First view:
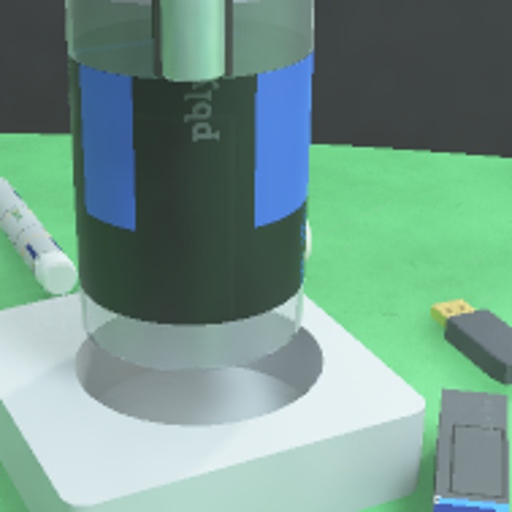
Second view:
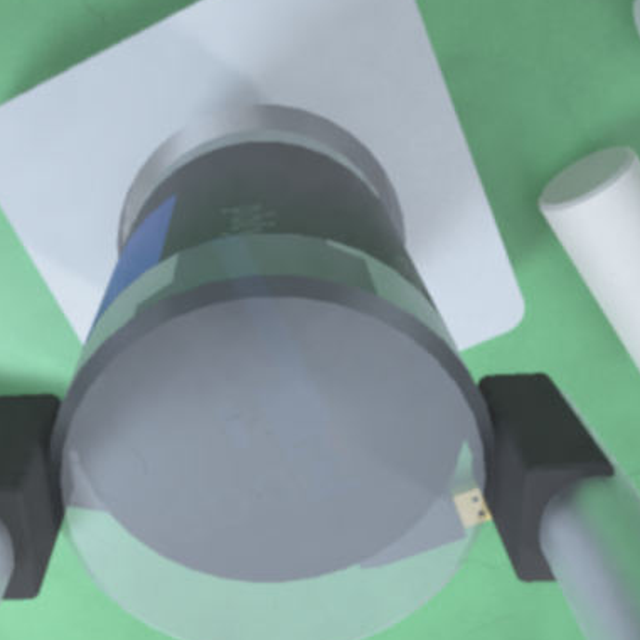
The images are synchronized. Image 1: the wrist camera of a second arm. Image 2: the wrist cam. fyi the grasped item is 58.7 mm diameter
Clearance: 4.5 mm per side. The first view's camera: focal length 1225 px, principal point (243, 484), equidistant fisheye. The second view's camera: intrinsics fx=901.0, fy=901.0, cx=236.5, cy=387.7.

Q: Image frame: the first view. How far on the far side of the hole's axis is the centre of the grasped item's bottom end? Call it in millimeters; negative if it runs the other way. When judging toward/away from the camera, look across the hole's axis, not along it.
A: -0.1
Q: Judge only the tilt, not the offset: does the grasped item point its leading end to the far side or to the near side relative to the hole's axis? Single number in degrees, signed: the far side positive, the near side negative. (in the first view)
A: 0
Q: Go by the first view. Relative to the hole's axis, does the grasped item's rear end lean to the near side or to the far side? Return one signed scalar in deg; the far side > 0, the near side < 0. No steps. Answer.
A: 0
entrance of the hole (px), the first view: (198, 357)
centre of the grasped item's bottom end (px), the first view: (192, 319)
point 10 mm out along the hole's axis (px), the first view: (198, 324)
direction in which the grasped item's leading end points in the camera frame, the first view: [-0.01, 0.81, 0.58]
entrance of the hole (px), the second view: (260, 253)
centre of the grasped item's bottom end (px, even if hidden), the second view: (260, 262)
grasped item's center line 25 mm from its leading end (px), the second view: (262, 302)
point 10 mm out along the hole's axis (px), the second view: (261, 266)
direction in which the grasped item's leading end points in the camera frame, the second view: [0.01, -0.45, 0.90]
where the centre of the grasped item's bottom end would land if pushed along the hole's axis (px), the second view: (260, 246)
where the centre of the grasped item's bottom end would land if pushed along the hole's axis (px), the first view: (193, 357)
